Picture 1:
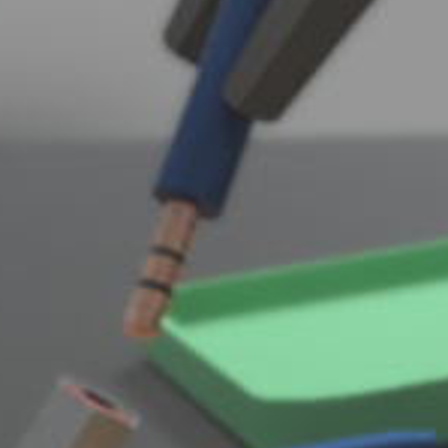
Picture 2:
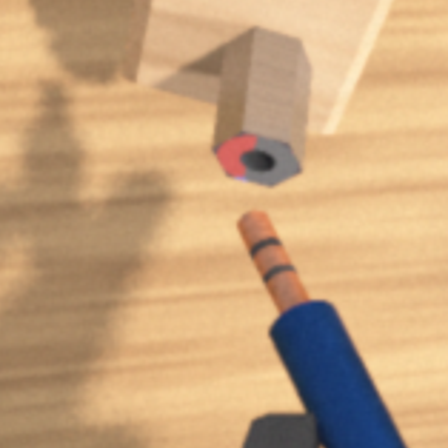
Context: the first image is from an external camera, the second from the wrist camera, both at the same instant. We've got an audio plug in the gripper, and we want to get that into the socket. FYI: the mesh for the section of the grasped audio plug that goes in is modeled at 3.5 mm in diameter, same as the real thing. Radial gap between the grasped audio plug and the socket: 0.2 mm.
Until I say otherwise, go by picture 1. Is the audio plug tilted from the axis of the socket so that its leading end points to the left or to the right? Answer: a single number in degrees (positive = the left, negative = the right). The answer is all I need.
-11
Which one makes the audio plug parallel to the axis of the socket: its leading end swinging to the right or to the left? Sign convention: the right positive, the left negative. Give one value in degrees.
-11
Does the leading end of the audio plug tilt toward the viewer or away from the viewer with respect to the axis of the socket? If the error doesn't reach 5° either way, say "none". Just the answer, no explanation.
Toward
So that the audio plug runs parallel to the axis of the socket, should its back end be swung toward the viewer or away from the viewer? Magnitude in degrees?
25° toward
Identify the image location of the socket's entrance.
(98, 400)
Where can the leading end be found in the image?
(138, 334)
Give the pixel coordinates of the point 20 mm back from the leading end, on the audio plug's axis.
(206, 150)
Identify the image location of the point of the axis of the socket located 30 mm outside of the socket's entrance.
(262, 134)
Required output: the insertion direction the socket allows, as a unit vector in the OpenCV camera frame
[-0.52, 0.85, -0.02]
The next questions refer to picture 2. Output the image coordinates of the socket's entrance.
(257, 160)
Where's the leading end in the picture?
(250, 218)
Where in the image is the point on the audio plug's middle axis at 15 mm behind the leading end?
(306, 330)
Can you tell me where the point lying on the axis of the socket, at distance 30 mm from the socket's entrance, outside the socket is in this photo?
(229, 415)
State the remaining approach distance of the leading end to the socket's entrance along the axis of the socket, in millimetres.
7.4 mm
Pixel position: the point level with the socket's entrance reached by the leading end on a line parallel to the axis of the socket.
(257, 160)
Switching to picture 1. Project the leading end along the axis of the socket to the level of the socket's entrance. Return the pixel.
(98, 400)
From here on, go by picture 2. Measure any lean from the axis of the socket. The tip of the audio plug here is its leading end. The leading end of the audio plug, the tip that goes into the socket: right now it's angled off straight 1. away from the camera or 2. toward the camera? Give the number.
1
